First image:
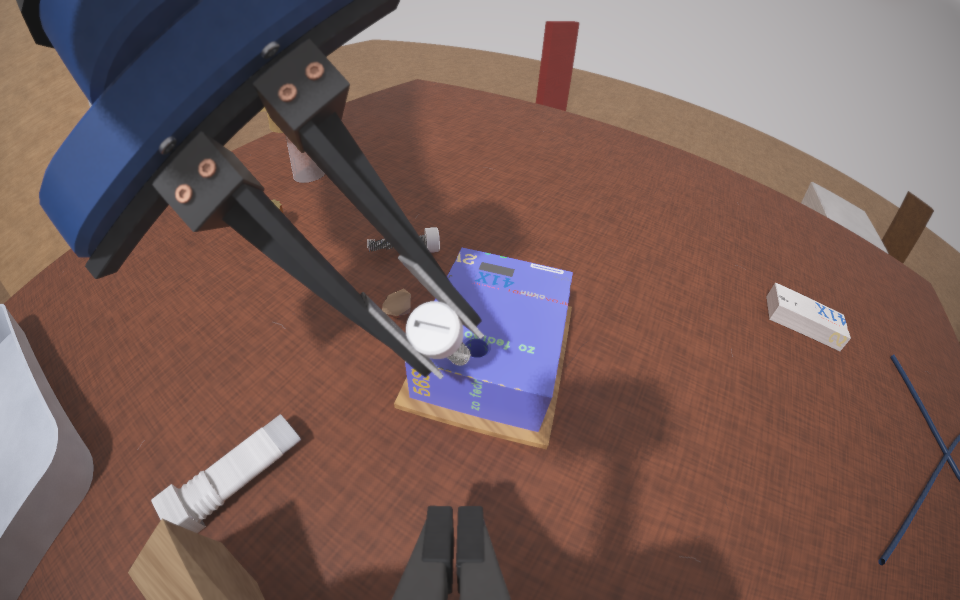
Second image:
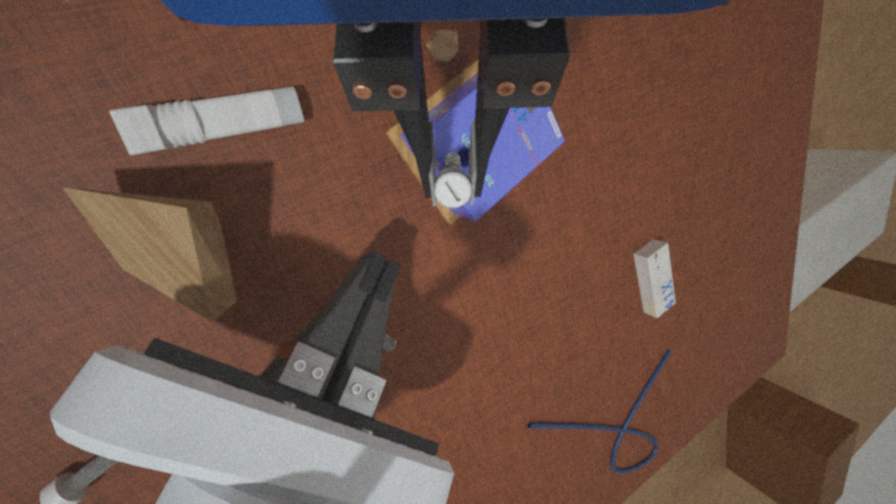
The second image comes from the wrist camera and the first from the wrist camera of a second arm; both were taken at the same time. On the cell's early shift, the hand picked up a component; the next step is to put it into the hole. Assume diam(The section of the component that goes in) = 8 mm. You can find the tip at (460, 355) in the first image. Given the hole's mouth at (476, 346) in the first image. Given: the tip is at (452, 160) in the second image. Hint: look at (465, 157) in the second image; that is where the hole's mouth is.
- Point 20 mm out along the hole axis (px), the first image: (479, 310)
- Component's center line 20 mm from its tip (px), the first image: (449, 344)
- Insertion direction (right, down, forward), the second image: [-0.45, -0.27, 0.85]
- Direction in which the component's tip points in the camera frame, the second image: [0.01, -0.51, 0.86]
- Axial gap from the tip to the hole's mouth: 2.2 mm
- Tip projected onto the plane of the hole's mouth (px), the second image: (450, 159)
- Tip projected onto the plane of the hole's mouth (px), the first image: (460, 358)
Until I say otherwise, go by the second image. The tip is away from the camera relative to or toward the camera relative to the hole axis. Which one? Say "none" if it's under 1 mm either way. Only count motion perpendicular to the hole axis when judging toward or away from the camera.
Toward
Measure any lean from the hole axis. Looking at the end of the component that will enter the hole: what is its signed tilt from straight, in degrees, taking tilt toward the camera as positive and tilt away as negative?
-25°
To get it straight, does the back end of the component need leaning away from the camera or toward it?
Away from the camera
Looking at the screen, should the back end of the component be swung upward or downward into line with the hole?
upward
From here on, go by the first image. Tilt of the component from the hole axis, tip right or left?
Right
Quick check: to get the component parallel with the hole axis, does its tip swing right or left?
Left
